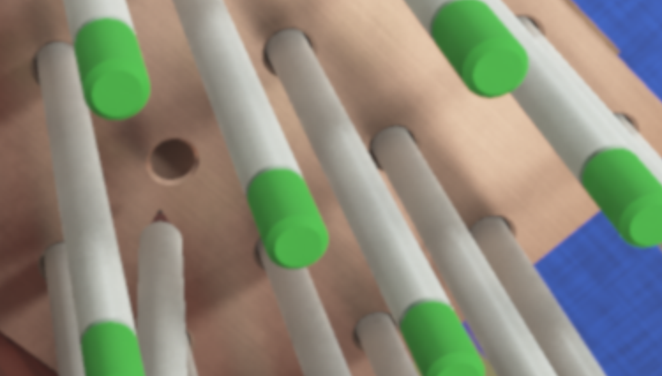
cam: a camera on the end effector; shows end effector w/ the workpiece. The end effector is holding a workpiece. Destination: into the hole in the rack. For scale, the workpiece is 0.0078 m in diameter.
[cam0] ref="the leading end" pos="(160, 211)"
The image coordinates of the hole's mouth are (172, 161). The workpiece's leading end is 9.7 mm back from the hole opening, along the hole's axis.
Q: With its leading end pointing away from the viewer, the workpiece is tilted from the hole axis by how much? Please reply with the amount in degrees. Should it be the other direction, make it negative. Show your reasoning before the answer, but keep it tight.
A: Leading end at (160, 211)
50 mm back along its center line: (161, 328)
If it were straight, that would be at (200, 362)
The difference has a component of 40.1 px toward the viewer
At about 4.95 px/mm, that's 40.1 / 4.95 = 8.1 mm
Its tail end leans asin(8.1 / 50) = 9° that way, so its leading end points away from the viewer
Final answer: 9

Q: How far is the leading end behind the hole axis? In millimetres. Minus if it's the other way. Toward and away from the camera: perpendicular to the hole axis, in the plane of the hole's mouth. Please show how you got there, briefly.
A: Leading end at (160, 211), hole at (172, 161)
Gap along the axis ≈ 9.7 mm
Pushed straight in, it lands at (153, 187)
Its miss has a component of 19.1 px away from the viewer
Scale that way ≈ 4.37 px/mm
Offset = 19.1 / 4.37 = 4.4 mm
Final answer: 4.4
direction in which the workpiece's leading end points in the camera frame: [0.07, -0.38, 0.92]
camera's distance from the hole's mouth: 29.9 cm
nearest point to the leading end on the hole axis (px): (180, 185)
